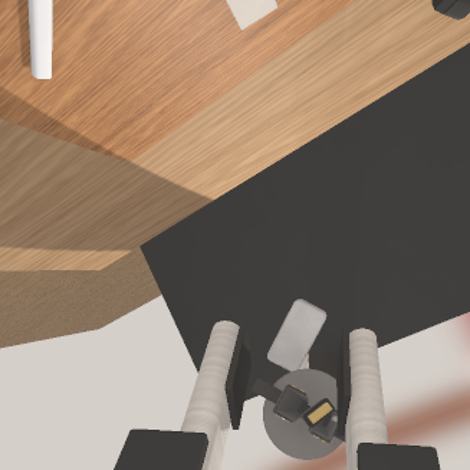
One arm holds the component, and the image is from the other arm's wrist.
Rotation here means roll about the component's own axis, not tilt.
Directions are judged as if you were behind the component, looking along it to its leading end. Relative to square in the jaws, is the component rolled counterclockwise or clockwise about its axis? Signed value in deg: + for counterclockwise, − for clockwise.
+25
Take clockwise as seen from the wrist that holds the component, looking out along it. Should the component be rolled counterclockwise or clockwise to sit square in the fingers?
Clockwise
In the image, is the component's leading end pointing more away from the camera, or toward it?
Toward
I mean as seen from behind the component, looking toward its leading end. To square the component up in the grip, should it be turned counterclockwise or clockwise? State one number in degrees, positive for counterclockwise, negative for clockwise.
-25
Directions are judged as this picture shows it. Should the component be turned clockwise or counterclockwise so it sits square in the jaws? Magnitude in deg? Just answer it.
Counterclockwise, 25°
